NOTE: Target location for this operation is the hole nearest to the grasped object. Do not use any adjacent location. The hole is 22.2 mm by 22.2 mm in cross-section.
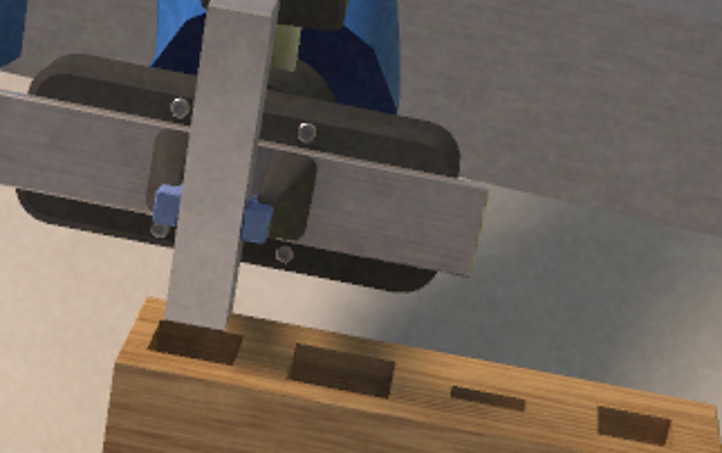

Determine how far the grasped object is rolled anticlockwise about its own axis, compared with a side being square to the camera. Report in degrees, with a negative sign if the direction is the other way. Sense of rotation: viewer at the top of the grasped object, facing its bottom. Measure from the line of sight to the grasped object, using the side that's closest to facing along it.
-5

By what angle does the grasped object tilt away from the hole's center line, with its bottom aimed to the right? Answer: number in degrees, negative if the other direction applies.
0

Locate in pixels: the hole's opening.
(196, 342)

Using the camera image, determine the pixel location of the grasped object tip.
(198, 316)

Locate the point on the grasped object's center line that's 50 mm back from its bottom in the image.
(226, 125)

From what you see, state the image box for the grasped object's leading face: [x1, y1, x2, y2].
[166, 302, 229, 331]

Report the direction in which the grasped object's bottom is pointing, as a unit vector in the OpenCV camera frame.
[-0.14, 0.87, 0.47]

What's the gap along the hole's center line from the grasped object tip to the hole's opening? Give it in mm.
7.9 mm

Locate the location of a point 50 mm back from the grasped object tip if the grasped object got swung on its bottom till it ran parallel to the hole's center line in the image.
(227, 125)
